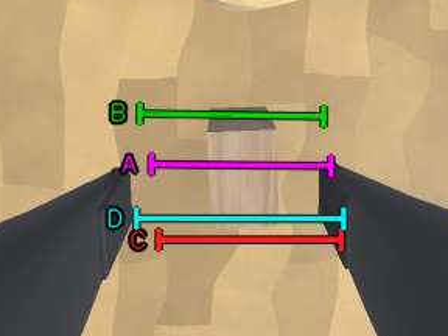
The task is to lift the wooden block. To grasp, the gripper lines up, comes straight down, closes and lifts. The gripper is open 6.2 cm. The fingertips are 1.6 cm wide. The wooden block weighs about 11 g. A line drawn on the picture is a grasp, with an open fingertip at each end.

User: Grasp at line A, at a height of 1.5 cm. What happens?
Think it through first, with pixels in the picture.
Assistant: Open fingertips: (151, 164) and (330, 166)
Way in: clear.
The fingers overlap it by 1.4 cm from their tips.
Width at the pads: 2.1 cm
Once gripped, the pads press on it head-on.
Weight: about 11 g
Center of mass: (241, 161), 0.1 cm horizontally from the middle of where it's gripped
The pads can hold that.
Answer: It's held firmly, and lifts cleanly.
